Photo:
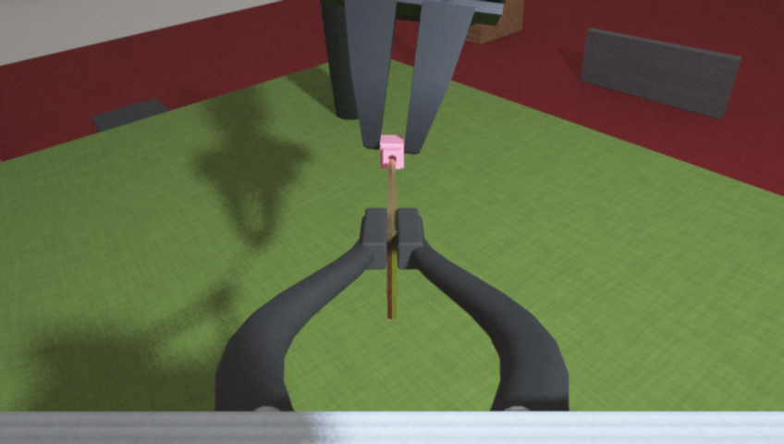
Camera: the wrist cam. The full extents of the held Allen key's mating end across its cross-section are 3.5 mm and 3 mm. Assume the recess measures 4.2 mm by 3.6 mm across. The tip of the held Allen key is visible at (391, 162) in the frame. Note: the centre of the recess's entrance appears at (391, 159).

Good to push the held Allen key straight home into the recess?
Yes. It's lined up and straight, so slide it straight in.
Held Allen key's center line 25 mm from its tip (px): (391, 179)
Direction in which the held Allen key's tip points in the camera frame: [0.00, -0.39, 0.92]
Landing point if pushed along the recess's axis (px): (391, 159)
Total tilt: 0.2 degrees
